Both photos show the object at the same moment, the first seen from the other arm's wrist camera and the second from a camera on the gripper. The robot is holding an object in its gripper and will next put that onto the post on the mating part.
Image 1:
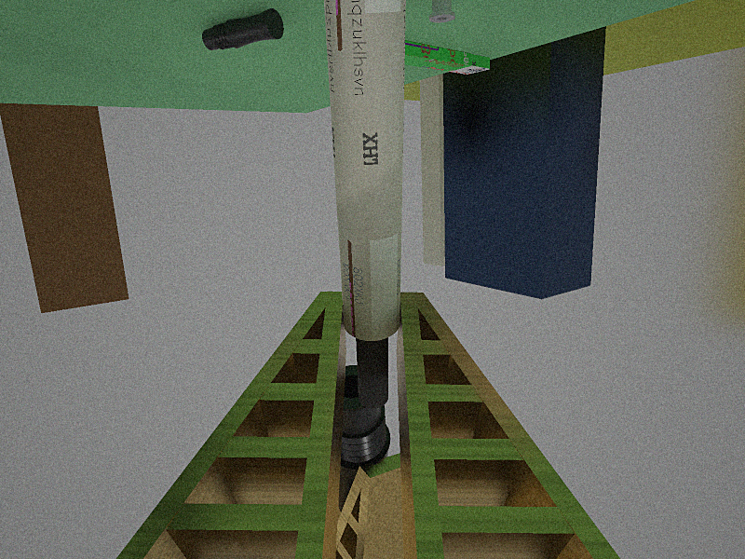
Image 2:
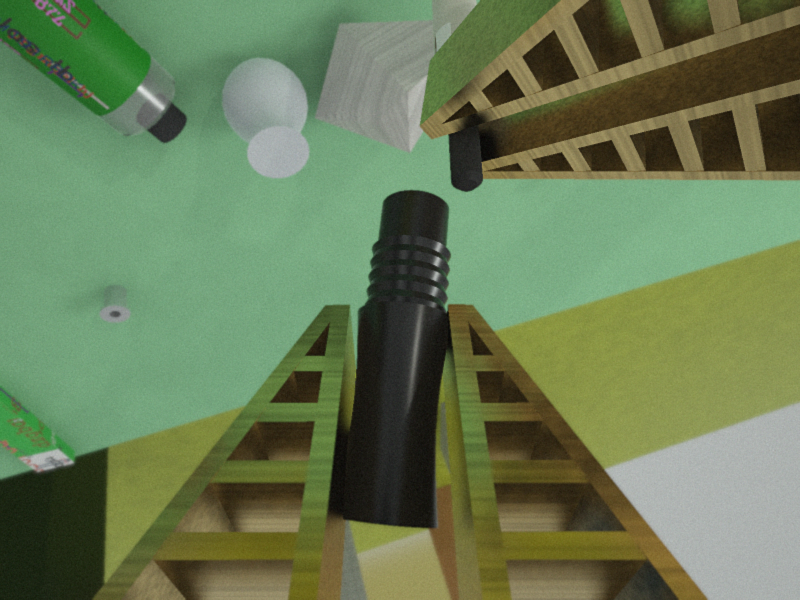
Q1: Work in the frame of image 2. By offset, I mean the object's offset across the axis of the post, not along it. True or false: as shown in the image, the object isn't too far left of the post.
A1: False
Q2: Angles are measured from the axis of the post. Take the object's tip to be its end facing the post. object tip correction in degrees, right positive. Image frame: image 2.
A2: -6
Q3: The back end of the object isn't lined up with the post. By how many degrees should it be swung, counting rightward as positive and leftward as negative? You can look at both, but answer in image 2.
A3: +6°
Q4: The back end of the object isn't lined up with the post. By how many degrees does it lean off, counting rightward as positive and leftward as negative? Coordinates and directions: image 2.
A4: -6°
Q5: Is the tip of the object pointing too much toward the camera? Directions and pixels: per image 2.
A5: Yes
